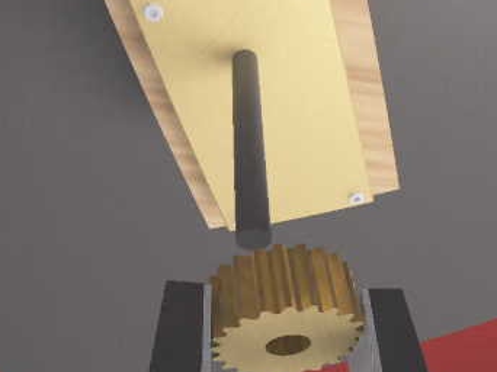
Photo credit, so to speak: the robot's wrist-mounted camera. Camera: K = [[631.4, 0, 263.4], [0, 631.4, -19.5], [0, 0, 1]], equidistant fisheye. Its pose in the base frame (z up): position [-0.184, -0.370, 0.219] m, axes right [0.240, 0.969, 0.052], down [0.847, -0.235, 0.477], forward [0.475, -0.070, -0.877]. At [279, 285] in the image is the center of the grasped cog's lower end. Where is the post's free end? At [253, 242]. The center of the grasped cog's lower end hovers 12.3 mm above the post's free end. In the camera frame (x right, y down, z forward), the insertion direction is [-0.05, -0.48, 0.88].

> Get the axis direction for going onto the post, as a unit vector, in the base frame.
[0.00, 0.00, -1.00]
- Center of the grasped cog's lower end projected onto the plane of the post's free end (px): [274, 233]
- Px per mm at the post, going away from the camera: 3.1
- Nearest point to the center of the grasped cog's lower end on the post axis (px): [256, 294]

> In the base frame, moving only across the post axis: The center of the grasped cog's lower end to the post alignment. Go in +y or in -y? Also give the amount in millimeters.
-y, 4.5 mm

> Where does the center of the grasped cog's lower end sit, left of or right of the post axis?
Right

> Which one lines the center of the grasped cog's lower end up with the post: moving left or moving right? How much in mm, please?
Left, 4.1 mm

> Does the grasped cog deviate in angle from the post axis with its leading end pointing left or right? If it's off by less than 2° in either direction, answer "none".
Left

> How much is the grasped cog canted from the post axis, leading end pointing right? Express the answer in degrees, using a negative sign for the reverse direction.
-3
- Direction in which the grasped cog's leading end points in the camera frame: [-0.11, -0.49, 0.87]

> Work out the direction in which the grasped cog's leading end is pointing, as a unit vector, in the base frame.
[-0.02, -0.05, -1.00]

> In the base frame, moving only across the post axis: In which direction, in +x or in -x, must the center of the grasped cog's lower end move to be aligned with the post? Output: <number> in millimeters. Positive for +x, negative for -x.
+1.4
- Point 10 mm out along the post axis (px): [256, 284]

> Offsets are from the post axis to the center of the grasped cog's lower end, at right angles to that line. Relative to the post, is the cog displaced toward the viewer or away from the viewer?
Toward the viewer
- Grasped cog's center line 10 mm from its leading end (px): [286, 333]
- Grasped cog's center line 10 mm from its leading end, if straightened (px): [283, 333]
